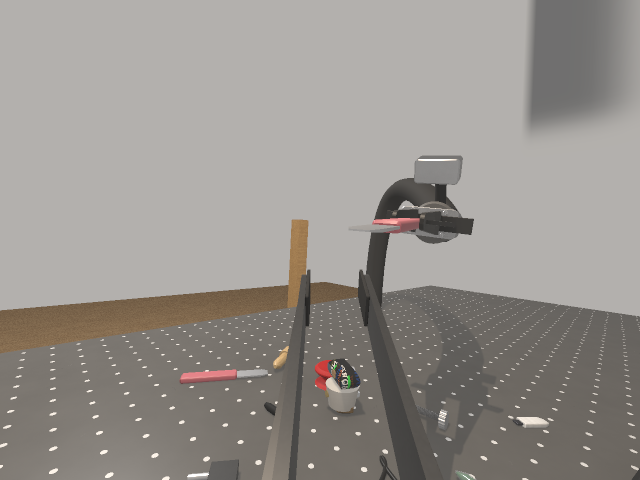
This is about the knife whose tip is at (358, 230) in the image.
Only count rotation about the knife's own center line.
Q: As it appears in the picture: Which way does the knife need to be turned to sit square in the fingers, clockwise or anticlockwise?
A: Clockwise
